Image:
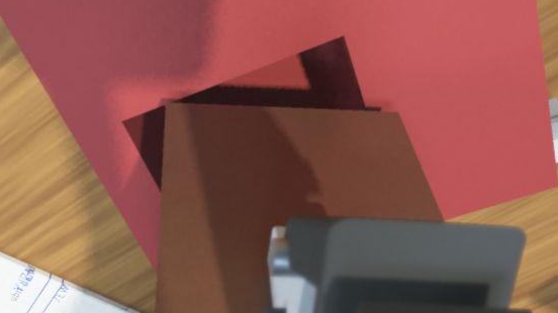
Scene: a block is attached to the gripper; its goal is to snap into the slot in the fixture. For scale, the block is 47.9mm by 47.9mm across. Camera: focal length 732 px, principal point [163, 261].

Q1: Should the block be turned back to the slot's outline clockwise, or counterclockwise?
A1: counterclockwise
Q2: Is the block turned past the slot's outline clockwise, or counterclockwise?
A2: clockwise
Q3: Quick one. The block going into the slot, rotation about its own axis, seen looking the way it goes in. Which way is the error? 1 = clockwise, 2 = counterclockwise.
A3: 1
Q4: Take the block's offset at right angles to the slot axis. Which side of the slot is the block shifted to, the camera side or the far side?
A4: The far side, 2.3 mm.
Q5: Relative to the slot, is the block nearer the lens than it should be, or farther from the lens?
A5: Farther
